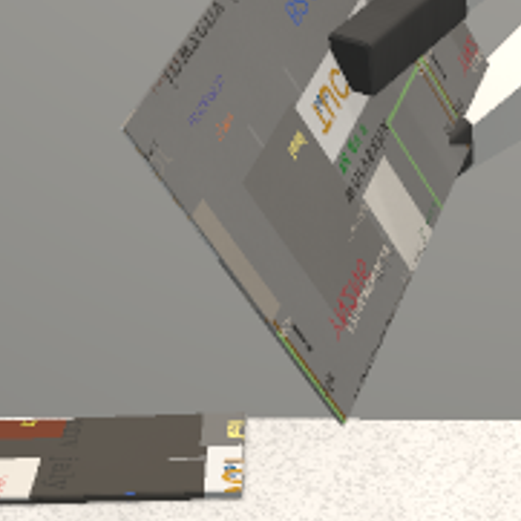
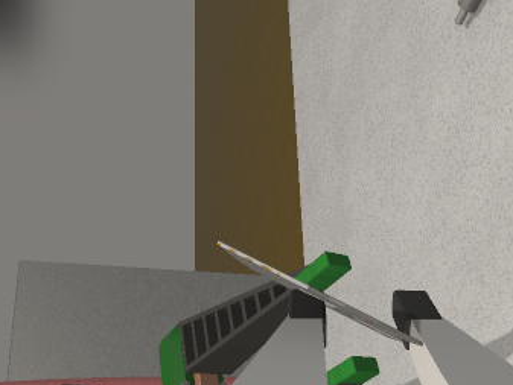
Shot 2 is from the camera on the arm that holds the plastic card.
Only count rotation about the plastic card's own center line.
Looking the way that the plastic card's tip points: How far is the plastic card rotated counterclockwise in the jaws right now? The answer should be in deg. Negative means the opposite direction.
-26
